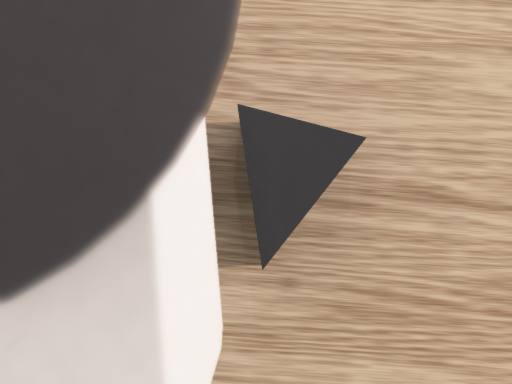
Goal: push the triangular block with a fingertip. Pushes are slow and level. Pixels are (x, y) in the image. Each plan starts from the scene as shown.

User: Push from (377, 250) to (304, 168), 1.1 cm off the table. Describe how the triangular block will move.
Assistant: It slides, and turns counterclockwise by about 40° (seen from above).

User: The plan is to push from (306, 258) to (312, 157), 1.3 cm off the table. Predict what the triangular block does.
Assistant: It slides, and turns counterclockwise by about 15° (seen from above).

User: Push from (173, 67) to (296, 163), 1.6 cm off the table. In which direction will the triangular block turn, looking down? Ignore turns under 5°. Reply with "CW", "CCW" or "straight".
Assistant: CW
